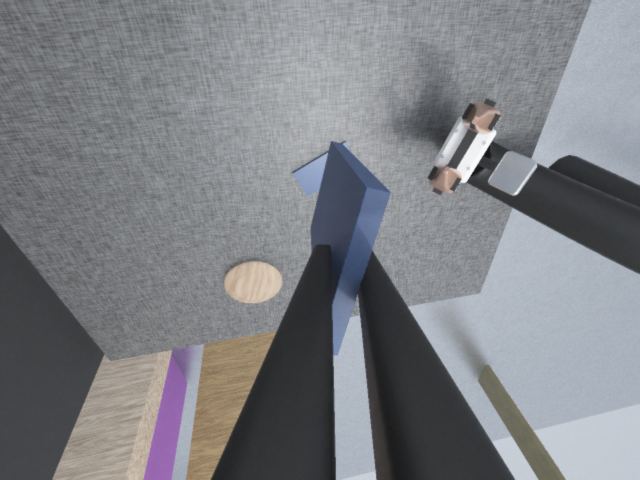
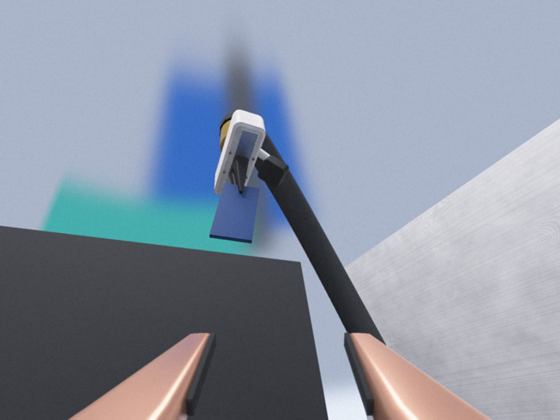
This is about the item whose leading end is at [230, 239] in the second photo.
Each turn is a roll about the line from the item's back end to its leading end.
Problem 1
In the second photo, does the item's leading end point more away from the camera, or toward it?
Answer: toward
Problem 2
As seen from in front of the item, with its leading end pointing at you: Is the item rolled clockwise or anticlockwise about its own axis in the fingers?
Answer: anticlockwise
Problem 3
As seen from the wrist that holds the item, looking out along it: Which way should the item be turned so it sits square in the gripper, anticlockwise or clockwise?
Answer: anticlockwise
